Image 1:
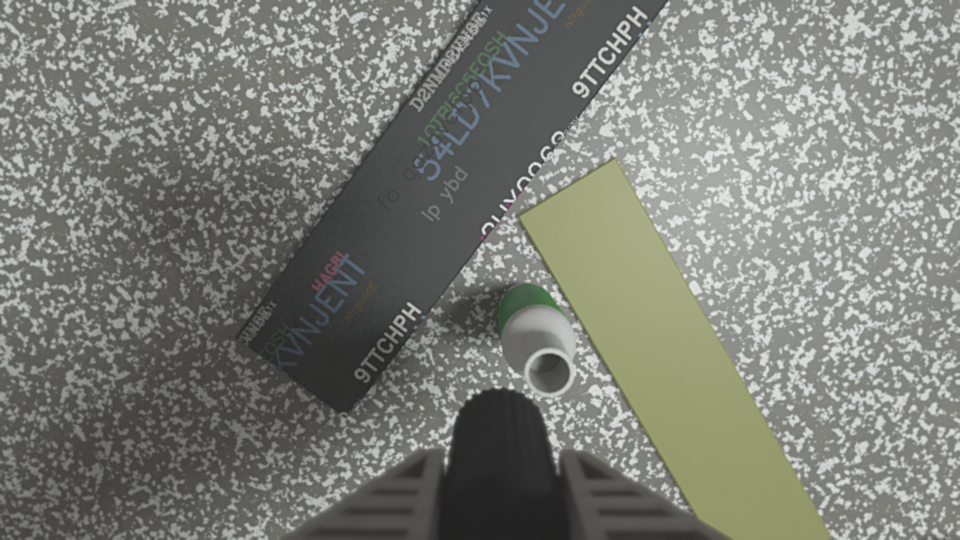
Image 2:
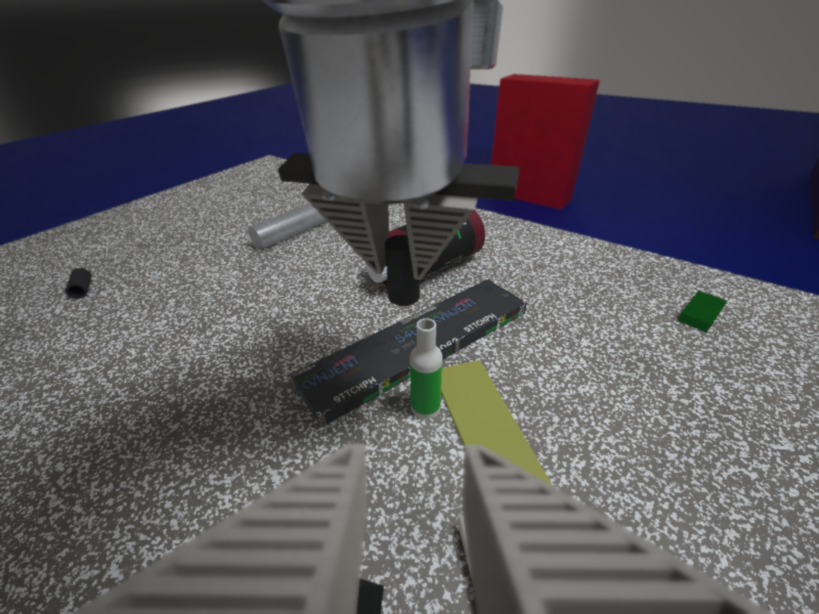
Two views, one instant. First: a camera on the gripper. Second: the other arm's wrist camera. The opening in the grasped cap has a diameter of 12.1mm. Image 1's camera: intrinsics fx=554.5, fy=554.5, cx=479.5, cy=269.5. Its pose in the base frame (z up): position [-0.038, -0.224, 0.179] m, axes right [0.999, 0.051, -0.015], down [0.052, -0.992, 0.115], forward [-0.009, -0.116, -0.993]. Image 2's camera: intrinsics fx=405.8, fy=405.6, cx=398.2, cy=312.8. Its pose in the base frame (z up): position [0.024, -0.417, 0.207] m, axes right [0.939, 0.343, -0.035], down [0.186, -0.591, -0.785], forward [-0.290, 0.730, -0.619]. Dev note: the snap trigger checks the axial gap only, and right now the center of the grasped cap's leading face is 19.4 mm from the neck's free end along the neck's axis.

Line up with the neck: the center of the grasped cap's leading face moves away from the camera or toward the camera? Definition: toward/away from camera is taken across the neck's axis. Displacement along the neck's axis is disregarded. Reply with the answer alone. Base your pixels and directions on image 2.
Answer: away
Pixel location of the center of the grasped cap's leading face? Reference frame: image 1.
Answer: [499, 431]
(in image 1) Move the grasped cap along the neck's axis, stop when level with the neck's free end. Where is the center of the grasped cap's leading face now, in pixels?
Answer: [497, 393]
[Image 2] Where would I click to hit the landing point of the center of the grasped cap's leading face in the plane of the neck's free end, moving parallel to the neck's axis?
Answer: [405, 326]
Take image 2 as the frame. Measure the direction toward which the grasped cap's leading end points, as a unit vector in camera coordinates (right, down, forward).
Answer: [0.04, 0.79, 0.61]
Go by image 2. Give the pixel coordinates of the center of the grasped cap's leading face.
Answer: [404, 296]
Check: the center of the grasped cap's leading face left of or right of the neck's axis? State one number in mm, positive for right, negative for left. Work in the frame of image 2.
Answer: -11.4
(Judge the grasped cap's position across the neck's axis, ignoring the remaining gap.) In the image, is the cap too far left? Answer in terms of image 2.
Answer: Yes
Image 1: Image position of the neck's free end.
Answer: [549, 373]
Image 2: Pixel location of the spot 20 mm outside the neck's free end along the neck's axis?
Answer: [426, 293]
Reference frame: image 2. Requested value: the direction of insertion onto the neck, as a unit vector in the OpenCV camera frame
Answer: [0.04, 0.78, 0.62]
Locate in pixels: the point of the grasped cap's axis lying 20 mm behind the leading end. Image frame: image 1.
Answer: [501, 490]
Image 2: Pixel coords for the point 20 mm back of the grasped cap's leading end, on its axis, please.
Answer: [402, 262]
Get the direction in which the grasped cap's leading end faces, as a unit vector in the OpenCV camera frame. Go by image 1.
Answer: [0.02, -0.11, 0.99]
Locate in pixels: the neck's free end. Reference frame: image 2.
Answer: [426, 324]
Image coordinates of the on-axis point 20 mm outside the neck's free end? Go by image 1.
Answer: [562, 408]
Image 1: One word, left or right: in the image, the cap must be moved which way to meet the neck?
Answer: right
